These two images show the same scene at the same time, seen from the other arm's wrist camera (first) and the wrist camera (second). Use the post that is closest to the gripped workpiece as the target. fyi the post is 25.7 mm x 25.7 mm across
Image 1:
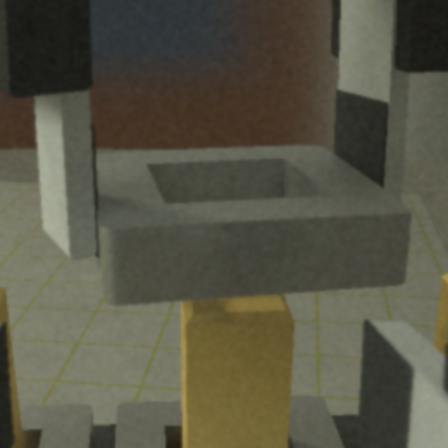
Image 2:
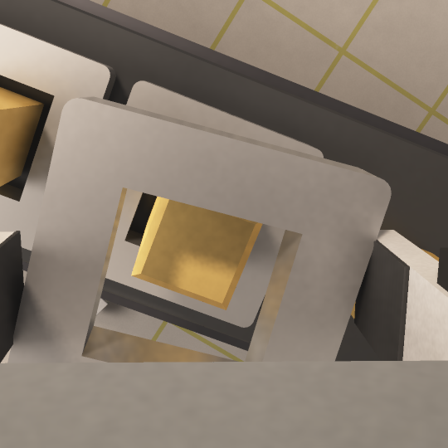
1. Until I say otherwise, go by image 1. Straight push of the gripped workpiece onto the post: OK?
Not yet. Roll the gripped workpiece 6.2° clockwise, as seen from its tail end. Then slide it straight on.
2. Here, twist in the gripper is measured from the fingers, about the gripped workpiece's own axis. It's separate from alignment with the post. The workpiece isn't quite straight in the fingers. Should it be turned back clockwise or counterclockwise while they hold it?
It should be turned back counterclockwise, 15.2 degrees.
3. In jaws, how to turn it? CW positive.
-15.2°
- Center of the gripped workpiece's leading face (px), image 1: (231, 243)
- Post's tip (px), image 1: (234, 293)
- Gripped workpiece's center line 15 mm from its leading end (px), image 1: (231, 182)
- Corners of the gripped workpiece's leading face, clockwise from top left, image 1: (89, 212), (318, 200), (410, 285), (105, 307)
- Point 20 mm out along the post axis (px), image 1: (235, 215)
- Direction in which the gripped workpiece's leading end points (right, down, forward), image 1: [0.01, 0.91, 0.41]
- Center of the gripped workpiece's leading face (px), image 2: (189, 272)
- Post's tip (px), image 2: (197, 249)
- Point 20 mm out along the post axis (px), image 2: (198, 273)
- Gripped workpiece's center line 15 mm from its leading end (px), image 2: (189, 294)
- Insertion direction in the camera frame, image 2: [0.00, -0.22, 0.98]
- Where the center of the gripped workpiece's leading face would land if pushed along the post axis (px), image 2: (189, 255)
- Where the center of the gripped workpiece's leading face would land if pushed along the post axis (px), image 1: (230, 297)
